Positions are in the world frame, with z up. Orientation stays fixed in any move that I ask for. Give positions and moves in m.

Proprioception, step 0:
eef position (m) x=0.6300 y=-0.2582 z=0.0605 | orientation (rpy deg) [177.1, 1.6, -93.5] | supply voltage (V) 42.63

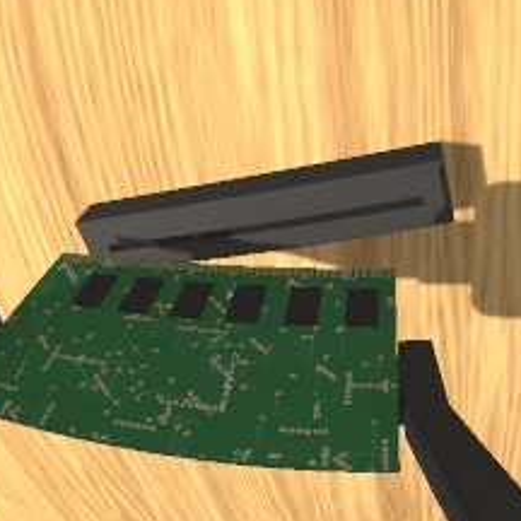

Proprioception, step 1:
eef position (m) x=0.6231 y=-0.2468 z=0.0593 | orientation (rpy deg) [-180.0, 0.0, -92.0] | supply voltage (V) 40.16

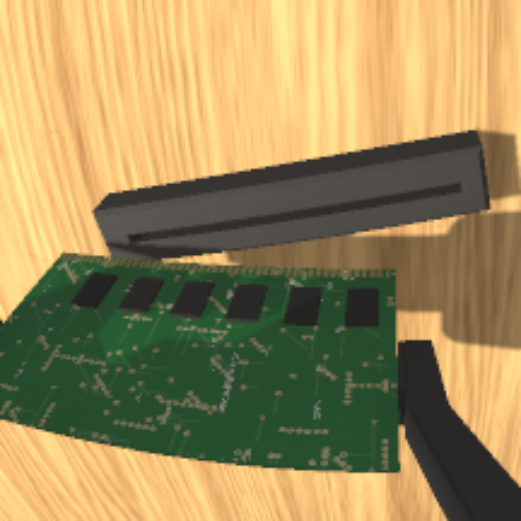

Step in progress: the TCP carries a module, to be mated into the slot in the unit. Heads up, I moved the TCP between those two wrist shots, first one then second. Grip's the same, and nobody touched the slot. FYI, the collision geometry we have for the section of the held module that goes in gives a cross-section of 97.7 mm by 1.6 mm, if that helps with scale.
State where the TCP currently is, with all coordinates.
x=0.6231 y=-0.2468 z=0.0593
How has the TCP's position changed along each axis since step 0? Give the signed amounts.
x=-0.0069 y=0.0114 z=-0.0012
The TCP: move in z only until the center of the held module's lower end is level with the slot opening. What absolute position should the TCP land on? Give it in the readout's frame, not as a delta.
x=0.6231 y=-0.2468 z=0.0490
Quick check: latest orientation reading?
[-180.0, 0.0, -92.0]
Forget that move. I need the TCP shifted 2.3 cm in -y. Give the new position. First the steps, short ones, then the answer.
Now at x=0.6231 y=-0.2468 z=0.0593
Move by x=0.0000 y=-0.0230 z=0.0000
x: 0.6231 + 0.0000 = 0.6231
y: -0.2468 - 0.0230 = -0.2698
z: 0.0593 + 0.0000 = 0.0593
So: x=0.6231 y=-0.2698 z=0.0593
